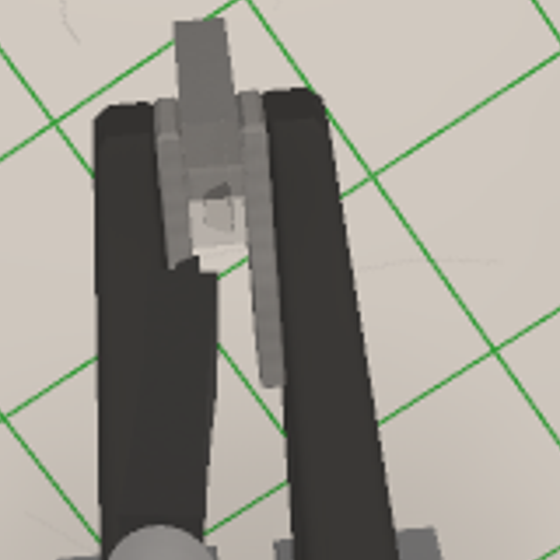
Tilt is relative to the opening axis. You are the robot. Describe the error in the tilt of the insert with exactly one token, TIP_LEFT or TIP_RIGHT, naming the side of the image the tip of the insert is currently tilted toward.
TIP_RIGHT
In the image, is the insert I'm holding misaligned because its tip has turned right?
Yes
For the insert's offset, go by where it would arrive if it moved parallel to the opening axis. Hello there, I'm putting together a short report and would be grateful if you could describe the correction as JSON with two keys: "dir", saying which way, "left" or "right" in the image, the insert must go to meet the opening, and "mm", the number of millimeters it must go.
{"dir": "right", "mm": 2.9}
